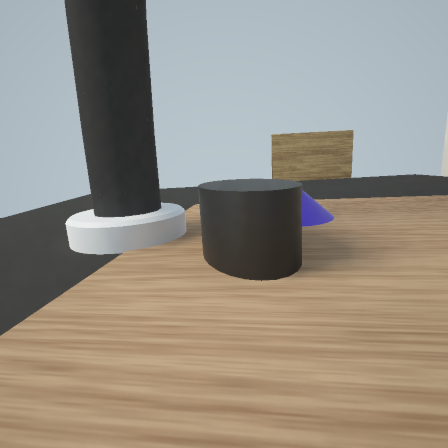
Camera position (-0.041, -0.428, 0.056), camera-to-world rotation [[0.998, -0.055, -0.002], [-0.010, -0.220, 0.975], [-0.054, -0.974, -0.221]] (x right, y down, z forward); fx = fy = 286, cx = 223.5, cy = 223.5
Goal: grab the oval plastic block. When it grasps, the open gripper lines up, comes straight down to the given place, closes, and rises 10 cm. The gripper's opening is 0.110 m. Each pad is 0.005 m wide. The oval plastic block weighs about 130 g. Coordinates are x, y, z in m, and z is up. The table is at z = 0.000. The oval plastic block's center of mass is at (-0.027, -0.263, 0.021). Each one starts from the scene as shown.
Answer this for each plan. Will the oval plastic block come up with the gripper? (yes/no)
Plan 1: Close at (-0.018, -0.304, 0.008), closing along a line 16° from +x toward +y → no
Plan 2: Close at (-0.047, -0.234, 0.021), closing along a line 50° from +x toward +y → no
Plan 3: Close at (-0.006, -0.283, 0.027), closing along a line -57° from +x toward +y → no
